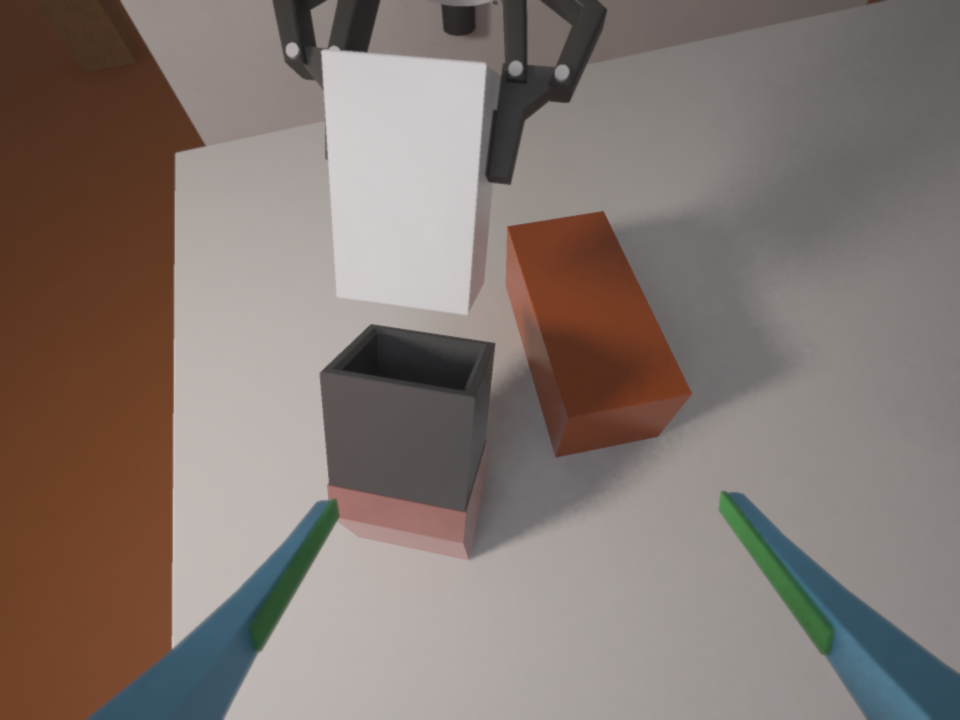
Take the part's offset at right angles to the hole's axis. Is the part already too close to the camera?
No
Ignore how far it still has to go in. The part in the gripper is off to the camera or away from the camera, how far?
Away from the camera, 1.6 mm.
